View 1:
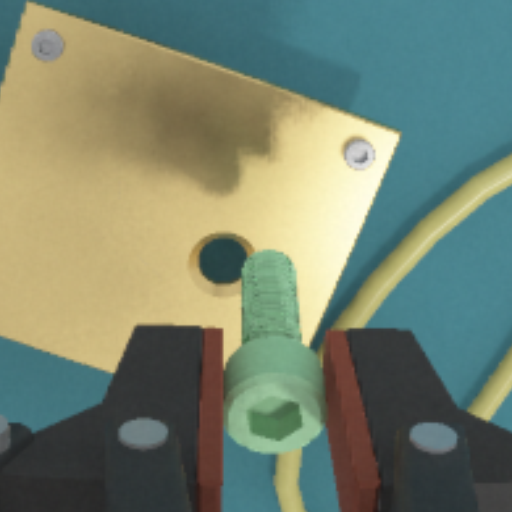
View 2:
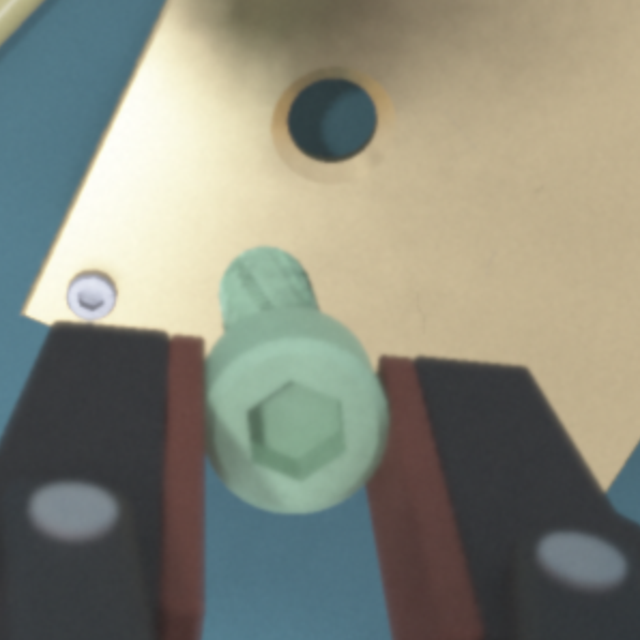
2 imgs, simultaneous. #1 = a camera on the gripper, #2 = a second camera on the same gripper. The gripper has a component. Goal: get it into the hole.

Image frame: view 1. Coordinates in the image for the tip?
(268, 271)
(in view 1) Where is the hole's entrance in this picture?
(223, 265)
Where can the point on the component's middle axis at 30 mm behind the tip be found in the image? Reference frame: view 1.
(274, 404)
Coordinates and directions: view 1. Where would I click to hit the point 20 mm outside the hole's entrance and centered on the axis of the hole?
(223, 316)
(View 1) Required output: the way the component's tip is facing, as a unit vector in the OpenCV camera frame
[0.04, -0.50, 0.86]
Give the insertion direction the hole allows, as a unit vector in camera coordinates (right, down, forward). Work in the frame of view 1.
[0.03, -0.36, 0.93]
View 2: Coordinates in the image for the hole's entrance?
(333, 126)
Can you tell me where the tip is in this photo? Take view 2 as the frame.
(264, 289)
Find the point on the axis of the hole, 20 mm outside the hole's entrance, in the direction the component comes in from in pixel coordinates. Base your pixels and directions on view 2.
(350, 208)
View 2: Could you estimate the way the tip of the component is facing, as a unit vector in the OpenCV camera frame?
[0.01, -0.23, 0.97]
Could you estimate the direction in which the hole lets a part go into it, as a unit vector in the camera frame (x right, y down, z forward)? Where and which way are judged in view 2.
[0.03, -0.38, 0.92]
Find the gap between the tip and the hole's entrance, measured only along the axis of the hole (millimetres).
21.1 mm
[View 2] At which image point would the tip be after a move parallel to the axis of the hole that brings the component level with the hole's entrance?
(257, 195)
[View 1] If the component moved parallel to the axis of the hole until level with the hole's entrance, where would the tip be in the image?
(263, 222)
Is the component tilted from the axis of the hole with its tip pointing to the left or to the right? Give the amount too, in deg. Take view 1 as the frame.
right, 1°
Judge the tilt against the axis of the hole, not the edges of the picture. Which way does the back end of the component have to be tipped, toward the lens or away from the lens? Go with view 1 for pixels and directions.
Toward the lens
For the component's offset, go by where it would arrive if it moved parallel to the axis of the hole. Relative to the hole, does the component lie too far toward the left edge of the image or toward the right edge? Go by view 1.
It lies too far toward the right edge.
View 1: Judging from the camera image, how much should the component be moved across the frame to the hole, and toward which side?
6.9 mm toward the left
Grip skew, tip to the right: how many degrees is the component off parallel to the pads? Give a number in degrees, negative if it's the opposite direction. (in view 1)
+1
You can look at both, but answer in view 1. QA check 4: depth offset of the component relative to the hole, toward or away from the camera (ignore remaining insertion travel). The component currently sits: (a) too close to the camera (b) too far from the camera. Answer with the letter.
a
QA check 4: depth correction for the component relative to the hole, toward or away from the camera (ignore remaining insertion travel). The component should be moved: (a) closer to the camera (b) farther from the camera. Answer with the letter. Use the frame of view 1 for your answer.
b
